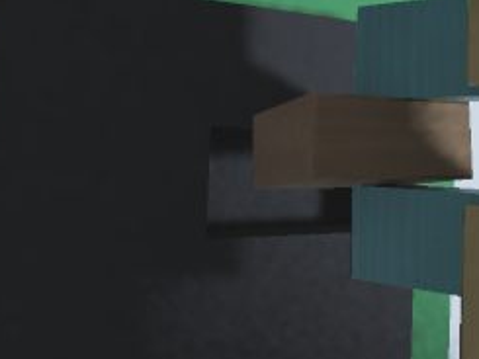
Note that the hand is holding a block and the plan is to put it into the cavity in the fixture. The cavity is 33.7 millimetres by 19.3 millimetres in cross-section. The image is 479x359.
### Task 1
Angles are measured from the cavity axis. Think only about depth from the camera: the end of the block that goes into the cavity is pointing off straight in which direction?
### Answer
Away from the camera
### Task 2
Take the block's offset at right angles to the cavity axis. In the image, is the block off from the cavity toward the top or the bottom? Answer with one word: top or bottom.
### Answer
top
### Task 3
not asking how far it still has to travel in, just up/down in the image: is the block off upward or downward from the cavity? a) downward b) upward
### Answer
b
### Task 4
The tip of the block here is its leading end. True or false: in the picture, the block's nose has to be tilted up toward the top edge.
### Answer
True
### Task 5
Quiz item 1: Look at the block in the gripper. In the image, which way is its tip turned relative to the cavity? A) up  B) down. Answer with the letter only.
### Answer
B
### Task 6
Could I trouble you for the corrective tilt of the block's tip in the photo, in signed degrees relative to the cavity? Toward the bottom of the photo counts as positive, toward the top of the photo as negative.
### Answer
-6°
